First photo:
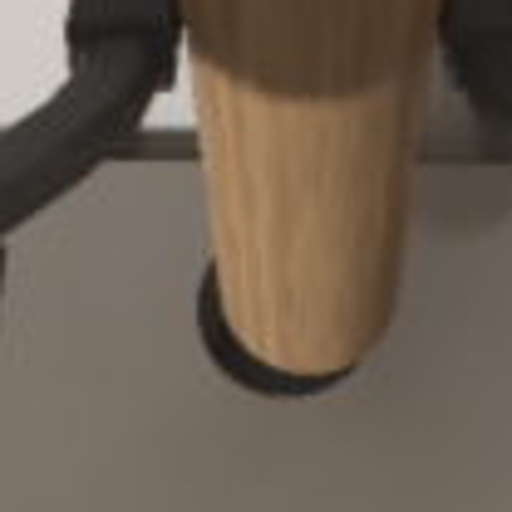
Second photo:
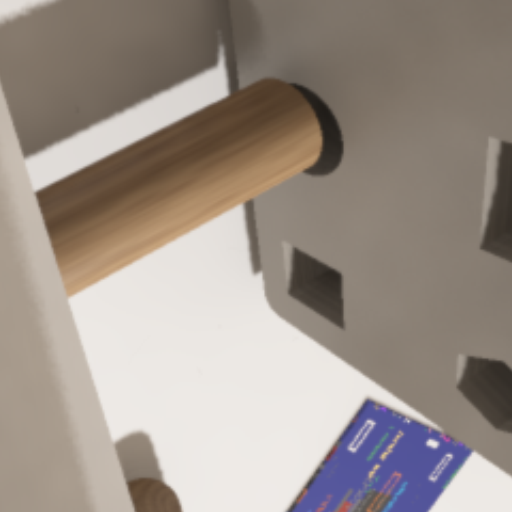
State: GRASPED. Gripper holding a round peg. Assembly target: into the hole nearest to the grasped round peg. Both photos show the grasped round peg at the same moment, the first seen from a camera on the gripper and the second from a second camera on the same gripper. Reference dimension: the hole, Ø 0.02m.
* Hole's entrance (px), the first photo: (287, 305)
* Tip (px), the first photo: (310, 283)
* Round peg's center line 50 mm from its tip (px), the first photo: (310, 77)
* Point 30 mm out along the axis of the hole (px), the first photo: (283, 200)
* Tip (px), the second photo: (281, 124)
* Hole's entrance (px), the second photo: (301, 130)
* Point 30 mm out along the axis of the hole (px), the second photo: (176, 196)
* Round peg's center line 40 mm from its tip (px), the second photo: (110, 213)
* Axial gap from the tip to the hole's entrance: 3.4 mm
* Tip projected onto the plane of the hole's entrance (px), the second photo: (295, 117)
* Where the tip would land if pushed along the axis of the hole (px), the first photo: (310, 293)
